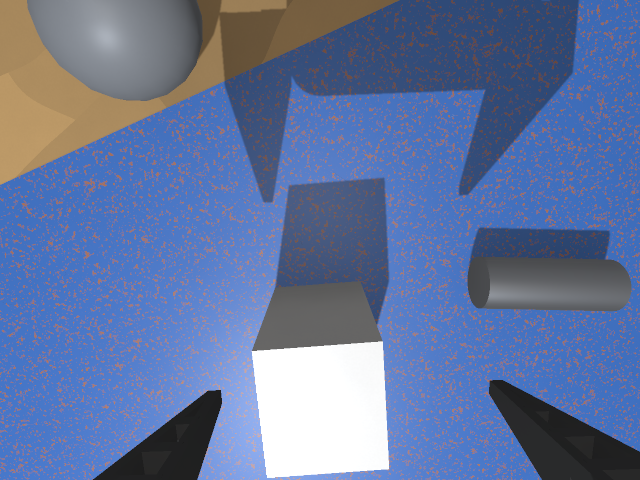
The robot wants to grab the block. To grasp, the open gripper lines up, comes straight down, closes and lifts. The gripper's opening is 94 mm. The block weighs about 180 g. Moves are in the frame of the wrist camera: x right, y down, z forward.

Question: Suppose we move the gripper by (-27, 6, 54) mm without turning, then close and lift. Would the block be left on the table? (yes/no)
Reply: no
